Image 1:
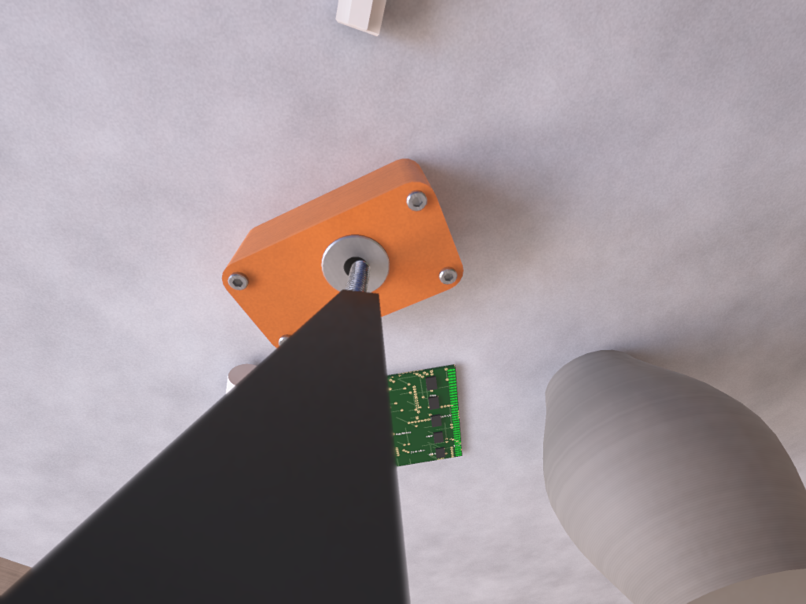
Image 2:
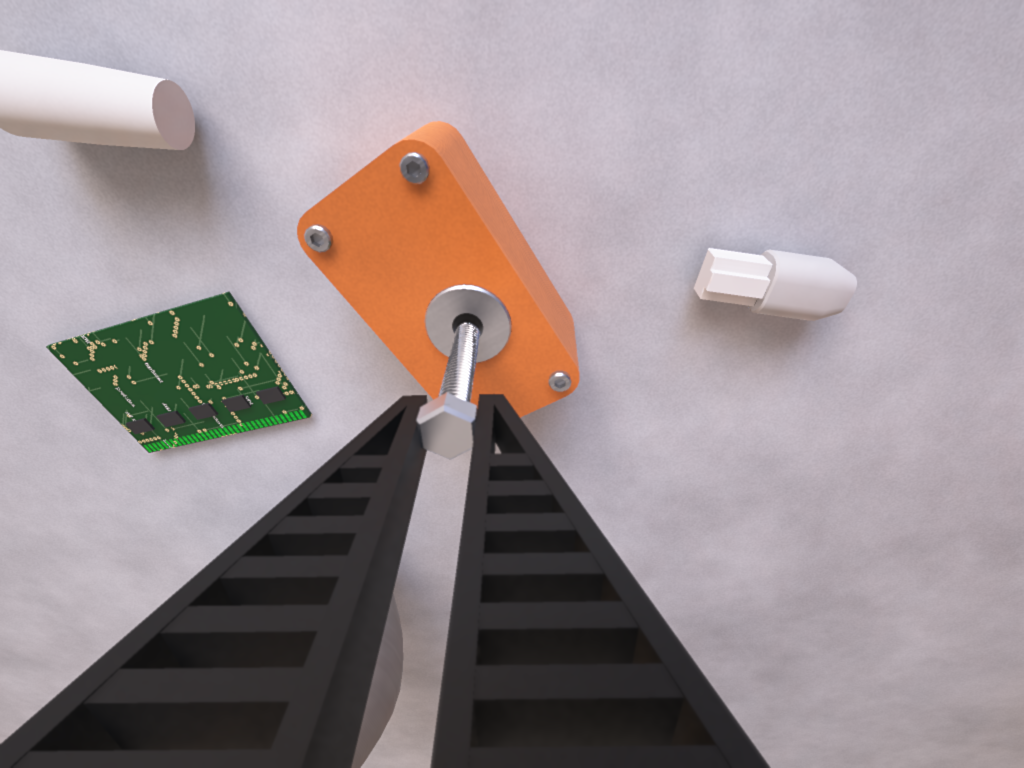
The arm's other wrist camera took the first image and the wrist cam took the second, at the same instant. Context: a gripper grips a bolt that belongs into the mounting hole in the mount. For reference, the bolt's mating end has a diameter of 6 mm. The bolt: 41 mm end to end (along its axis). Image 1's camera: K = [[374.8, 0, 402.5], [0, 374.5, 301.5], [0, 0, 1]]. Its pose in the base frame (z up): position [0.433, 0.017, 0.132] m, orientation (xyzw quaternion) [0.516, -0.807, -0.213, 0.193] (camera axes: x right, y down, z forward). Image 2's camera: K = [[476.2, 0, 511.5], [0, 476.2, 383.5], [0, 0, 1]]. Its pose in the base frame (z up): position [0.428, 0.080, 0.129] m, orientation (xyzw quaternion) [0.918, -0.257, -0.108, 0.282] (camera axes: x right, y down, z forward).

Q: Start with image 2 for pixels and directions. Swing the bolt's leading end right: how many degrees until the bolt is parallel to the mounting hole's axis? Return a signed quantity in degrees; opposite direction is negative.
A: 1

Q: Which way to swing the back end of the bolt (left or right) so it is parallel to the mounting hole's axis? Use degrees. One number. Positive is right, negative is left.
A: -1

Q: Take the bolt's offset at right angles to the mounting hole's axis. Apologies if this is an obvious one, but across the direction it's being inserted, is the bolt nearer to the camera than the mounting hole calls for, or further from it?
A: further

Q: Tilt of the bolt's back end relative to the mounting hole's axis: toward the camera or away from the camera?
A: Toward

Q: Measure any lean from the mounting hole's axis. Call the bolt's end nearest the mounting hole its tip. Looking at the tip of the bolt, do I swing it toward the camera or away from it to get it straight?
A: Toward
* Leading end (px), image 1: [361, 268]
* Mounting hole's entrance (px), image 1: [355, 267]
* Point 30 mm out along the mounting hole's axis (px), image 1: [354, 326]
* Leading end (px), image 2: [467, 334]
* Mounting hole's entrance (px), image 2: [467, 327]
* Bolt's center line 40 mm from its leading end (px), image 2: [448, 430]
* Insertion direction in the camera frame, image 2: [0.05, -0.57, 0.82]
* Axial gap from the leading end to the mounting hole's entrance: 0.5 mm
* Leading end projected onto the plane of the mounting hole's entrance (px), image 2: [468, 333]
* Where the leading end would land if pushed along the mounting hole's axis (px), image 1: [361, 268]

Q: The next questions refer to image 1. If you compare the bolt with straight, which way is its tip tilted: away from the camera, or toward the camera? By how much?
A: Away from the camera, 3 degrees
